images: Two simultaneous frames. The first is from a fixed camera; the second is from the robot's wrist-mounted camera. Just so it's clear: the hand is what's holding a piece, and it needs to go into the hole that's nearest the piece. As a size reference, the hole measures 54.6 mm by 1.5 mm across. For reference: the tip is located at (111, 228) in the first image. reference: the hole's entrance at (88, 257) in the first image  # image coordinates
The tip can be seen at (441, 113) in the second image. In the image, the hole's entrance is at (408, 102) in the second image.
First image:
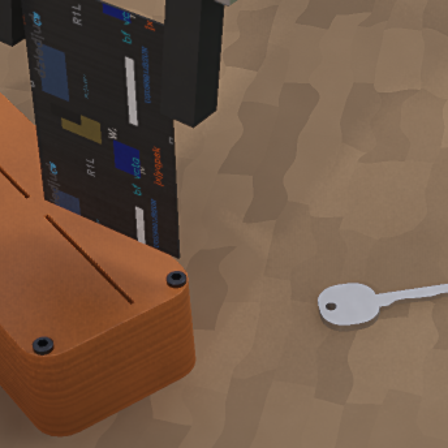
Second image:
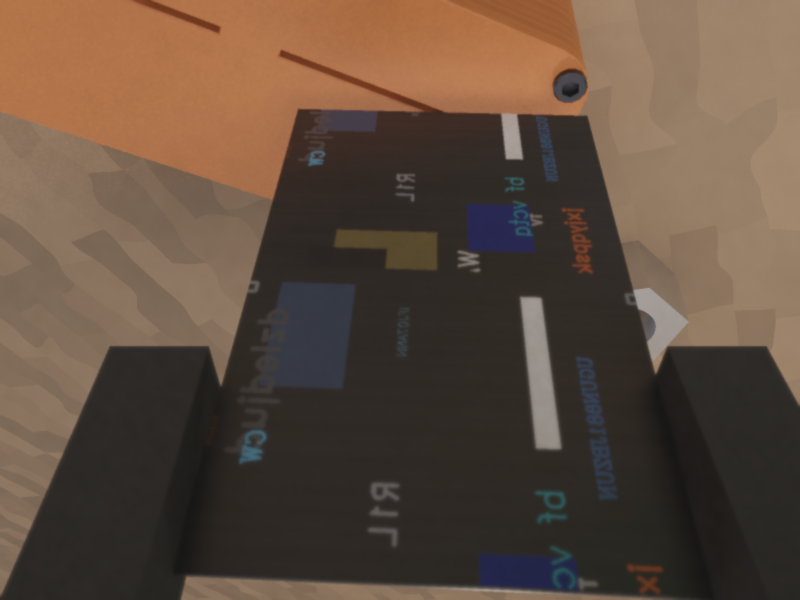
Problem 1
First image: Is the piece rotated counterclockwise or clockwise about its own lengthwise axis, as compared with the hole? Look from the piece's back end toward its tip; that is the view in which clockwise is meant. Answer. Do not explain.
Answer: counterclockwise

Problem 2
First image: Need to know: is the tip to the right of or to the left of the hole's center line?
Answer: right

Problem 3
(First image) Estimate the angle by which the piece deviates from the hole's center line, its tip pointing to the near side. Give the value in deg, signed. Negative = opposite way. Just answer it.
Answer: 0

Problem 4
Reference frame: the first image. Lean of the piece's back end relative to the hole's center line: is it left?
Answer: no

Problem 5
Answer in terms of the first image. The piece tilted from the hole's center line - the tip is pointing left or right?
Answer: left
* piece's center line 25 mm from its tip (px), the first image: (105, 166)
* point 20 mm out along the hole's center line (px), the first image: (80, 210)
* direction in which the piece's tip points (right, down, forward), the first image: [0.00, 0.72, 0.69]
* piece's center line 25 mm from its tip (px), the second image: (441, 198)
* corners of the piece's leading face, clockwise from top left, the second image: (305, 108), (579, 114), (578, 119), (306, 112)
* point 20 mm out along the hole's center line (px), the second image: (402, 163)
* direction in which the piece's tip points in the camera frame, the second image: [0.05, -0.74, 0.67]
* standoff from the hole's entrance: 11.5 mm
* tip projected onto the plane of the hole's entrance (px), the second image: (443, 80)
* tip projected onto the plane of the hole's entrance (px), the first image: (114, 255)

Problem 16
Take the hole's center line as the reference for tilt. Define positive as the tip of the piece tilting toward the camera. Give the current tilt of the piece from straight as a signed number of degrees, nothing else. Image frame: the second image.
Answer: -2

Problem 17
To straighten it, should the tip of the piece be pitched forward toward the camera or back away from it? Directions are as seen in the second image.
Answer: The tip should be pitched forward toward the camera.
